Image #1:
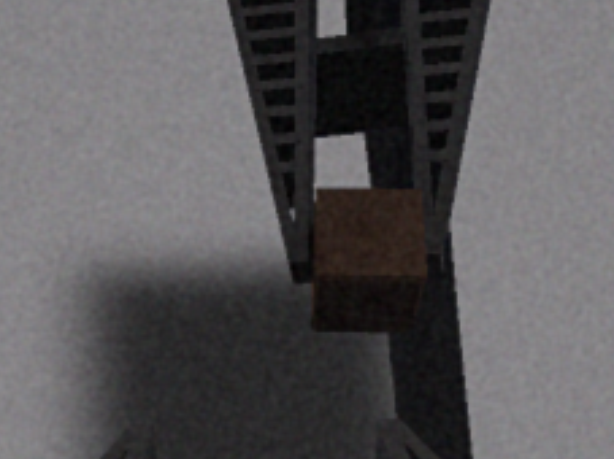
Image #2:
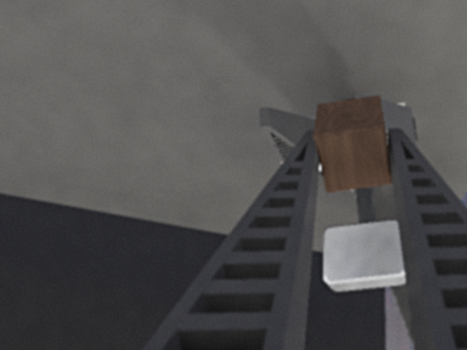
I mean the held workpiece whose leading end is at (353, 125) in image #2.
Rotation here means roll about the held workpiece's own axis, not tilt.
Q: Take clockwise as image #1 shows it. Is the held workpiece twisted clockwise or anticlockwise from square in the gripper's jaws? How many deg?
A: 8° clockwise
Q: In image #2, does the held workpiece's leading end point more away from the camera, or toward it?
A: Away
